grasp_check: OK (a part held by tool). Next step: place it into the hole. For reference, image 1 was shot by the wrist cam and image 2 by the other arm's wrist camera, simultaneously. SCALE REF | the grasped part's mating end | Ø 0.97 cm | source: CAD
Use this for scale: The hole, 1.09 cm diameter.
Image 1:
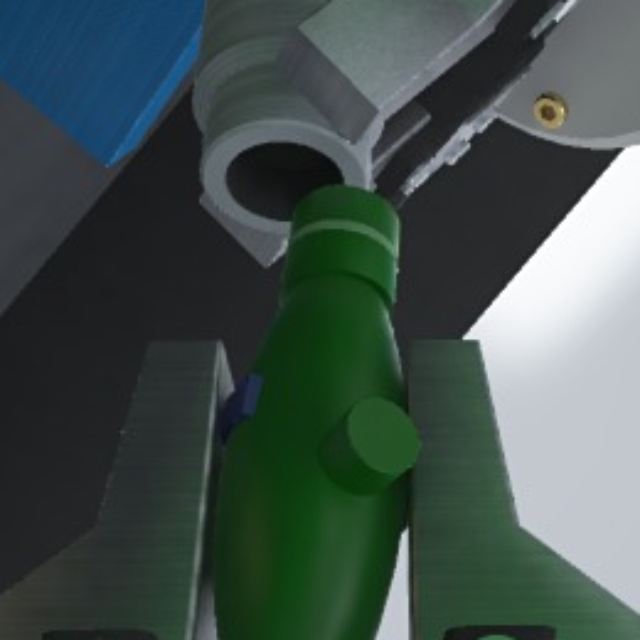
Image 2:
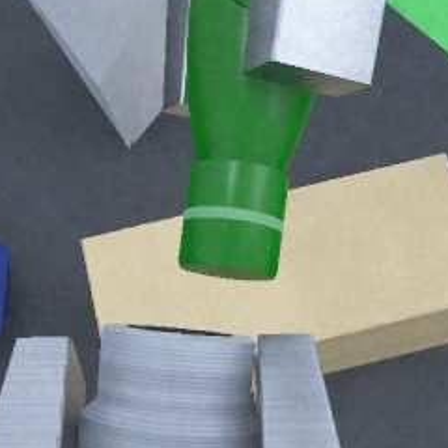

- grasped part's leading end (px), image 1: [346, 222]
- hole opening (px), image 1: [285, 183]
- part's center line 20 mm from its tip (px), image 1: [323, 408]
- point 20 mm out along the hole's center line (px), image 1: [274, 364]
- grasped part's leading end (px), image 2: [227, 273]
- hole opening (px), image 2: [179, 330]
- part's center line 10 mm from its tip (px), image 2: [240, 171]
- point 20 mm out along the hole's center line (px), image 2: [197, 134]
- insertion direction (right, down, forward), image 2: [-0.09, 0.99, 0.08]
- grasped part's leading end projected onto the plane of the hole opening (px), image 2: [220, 336]
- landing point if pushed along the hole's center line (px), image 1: [347, 169]
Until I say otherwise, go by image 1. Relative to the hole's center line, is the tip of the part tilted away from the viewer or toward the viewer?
away
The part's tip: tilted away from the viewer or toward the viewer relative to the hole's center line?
away
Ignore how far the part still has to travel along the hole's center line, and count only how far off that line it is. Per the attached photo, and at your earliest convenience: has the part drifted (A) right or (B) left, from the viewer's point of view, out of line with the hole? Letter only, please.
A
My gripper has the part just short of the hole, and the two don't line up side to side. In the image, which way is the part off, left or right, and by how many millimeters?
Right, 5.7 mm
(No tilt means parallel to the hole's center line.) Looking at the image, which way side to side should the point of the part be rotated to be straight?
Left
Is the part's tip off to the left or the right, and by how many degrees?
The right, 4°
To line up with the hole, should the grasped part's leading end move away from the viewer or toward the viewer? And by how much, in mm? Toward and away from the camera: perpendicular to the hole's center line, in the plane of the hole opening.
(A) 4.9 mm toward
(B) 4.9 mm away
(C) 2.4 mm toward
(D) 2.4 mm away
D
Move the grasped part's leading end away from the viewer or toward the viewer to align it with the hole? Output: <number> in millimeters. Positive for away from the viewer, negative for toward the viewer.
+2.4
